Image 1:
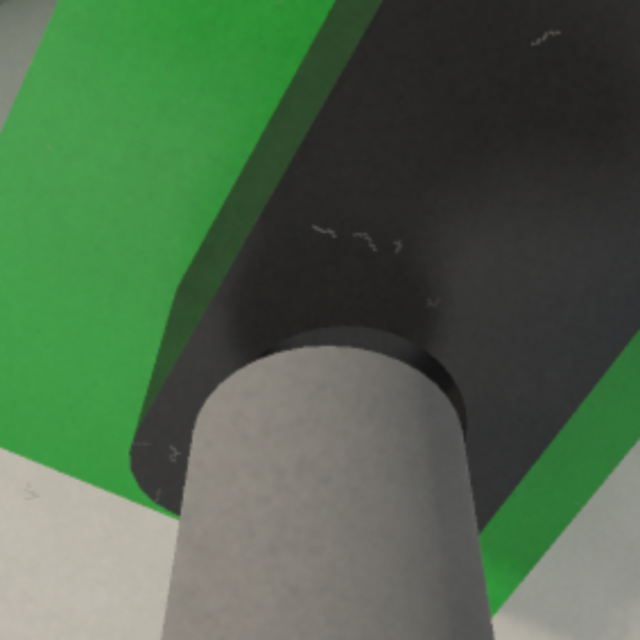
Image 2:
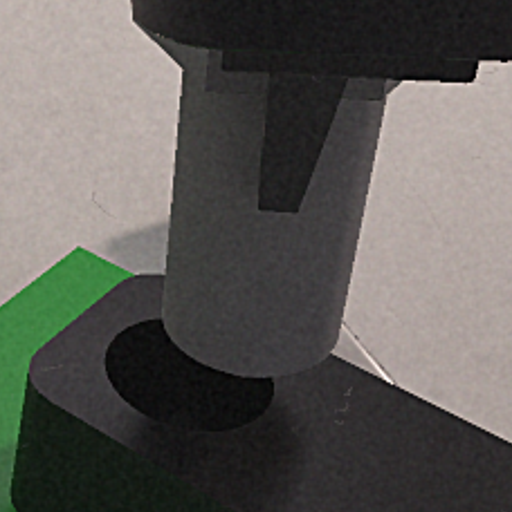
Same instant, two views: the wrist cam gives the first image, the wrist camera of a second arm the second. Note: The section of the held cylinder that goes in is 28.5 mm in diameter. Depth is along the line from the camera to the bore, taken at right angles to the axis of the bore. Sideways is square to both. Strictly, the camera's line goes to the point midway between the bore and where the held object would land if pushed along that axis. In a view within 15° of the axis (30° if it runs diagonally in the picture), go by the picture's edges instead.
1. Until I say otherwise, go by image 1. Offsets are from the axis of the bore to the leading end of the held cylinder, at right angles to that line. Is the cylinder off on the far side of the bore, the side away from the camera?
No
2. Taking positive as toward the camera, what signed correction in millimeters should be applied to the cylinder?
-8 mm
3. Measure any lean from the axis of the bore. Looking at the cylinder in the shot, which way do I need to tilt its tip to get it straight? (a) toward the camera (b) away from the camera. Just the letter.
b
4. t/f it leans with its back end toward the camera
false
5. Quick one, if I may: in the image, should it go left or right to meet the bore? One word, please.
right
